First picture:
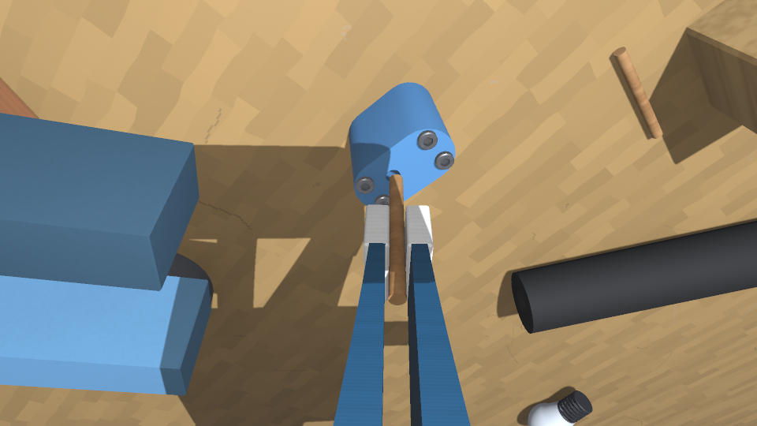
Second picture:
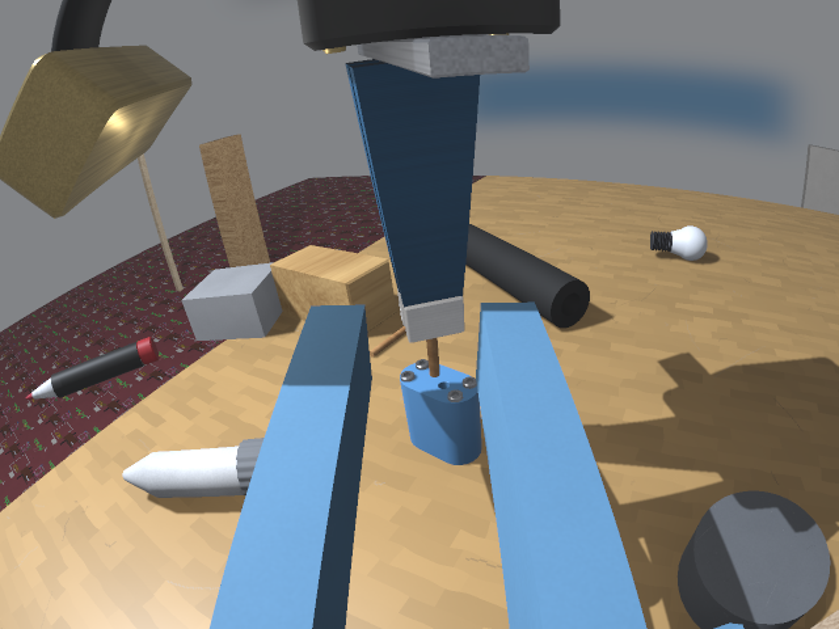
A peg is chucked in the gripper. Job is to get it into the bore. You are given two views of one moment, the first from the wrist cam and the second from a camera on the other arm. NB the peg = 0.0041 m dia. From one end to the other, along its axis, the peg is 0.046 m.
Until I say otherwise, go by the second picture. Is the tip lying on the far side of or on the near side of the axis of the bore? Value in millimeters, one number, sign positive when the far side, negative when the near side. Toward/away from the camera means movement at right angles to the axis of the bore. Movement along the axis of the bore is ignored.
-0.5
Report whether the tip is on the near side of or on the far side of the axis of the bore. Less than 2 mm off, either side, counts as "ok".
ok
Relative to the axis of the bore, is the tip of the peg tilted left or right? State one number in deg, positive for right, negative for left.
-1
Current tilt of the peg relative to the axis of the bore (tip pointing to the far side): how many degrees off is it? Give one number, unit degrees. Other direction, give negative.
7
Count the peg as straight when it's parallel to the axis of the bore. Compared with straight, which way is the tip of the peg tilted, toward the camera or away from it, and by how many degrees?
Away from the camera, 7°
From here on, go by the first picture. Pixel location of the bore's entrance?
[393, 176]
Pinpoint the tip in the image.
[396, 179]
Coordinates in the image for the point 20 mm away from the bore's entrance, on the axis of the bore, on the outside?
[402, 216]
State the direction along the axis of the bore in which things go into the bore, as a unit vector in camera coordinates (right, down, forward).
[-0.11, -0.64, 0.76]
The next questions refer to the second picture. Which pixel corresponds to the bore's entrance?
[443, 385]
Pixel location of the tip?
[434, 373]
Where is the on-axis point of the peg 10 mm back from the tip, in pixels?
[433, 354]
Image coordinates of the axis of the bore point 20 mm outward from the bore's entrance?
[439, 342]
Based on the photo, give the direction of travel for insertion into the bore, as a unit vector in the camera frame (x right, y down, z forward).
[0.12, 0.87, 0.48]
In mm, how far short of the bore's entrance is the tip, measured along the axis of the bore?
6.4 mm
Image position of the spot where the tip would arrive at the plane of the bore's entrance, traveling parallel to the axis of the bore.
[436, 386]
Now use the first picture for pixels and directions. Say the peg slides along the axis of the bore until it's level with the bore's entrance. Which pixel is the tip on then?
[393, 168]
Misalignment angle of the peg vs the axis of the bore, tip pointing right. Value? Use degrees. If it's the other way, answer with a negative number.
7
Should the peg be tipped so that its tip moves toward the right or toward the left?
Its tip should move toward the left.
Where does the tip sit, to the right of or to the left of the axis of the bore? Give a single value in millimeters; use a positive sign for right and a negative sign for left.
0.6
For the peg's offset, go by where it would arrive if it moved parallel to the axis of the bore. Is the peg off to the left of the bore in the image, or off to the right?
It's off to the right.
